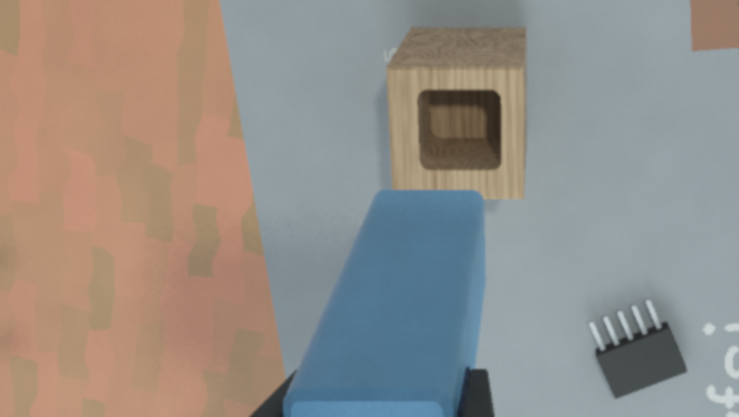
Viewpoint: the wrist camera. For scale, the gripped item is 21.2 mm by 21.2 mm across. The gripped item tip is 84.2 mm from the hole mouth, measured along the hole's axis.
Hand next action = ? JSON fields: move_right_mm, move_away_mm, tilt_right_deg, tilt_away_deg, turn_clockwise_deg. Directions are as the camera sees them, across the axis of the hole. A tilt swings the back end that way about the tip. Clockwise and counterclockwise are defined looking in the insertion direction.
{"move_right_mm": 0.0, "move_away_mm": 0.0, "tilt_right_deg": 0, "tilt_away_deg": 0, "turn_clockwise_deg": 0}
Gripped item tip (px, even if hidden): (430, 239)
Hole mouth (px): (460, 130)
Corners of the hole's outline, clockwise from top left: (416, 89), (501, 89), (502, 170), (420, 170)
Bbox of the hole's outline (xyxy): [416, 89, 502, 170]
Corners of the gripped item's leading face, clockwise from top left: (379, 193), (478, 193), (480, 284), (384, 284)
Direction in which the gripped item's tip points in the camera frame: [0.00, -0.37, 0.93]
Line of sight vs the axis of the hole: 15.0°
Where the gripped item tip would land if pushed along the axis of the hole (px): (459, 130)
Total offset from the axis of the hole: 0.0 mm
